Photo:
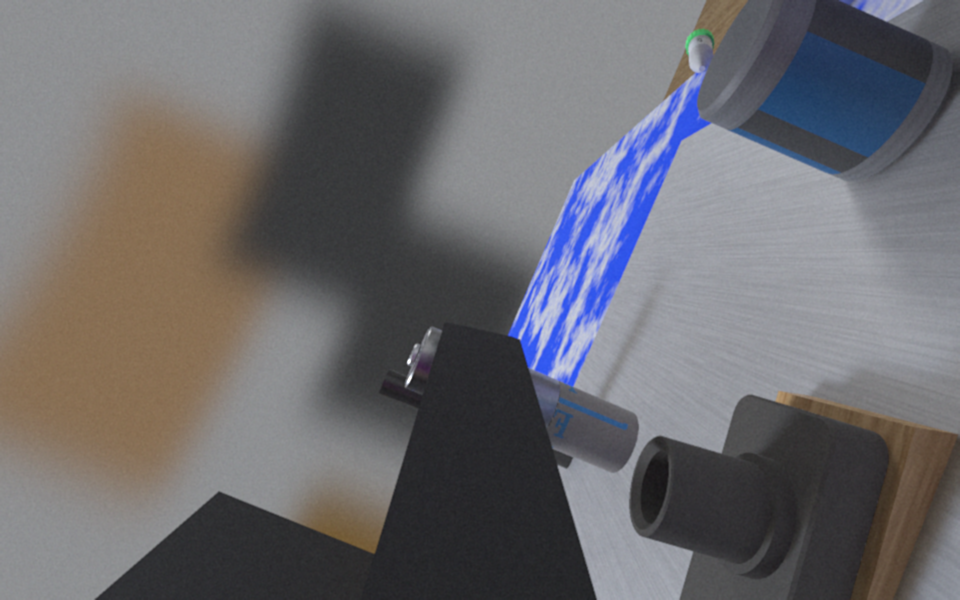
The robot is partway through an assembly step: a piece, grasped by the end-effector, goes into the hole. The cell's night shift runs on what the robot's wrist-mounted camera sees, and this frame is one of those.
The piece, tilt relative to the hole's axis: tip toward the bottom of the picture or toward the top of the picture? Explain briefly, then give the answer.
Tip at (622, 442)
50 mm back along its center line: (417, 356)
If it were straight, that would be at (408, 379)
The difference has a component of 24.0 px toward the top of the picture
At about 4.62 px/mm, that's 24.0 / 4.62 = 5.2 mm
Its rear end leans asin(5.2 / 50) = 6° that way, so its tip points toward the bottom of the picture
=> Down
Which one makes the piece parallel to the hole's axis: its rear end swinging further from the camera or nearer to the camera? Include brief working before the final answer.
If it were straight, the piece would be seen about 71° from end-on
It's seen about 66° from end-on
Its rear end leans 71 - 66 = 5° nearer to the camera, so its tip points further from the camera
=> Further
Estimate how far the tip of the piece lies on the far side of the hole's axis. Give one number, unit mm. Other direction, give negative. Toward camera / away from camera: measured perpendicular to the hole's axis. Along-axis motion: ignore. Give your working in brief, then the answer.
Tip at (622, 442), hole at (648, 484)
Gap along the axis ≈ 7.2 mm
Pushed straight in, it lands at (653, 451)
Its miss has a component of 2.6 px further from the camera
Scale that way ≈ 1.8 px/mm
Offset = 2.6 / 1.8 = 1.4 mm
=> 1.4
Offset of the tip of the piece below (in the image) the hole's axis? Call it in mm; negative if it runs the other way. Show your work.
Tip at (622, 442), hole at (648, 484)
Gap along the axis ≈ 7.2 mm
Pushed straight in, it lands at (653, 451)
Its miss has a component of 32.8 px toward the top of the picture
Scale that way ≈ 4.6 px/mm
Offset = 32.8 / 4.6 = 7.1 mm
=> -7.1
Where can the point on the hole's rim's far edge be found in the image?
(635, 479)
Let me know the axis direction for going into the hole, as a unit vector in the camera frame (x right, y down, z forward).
[0.96, 0.29, 0.03]
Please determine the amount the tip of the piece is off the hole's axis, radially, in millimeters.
7.3 mm
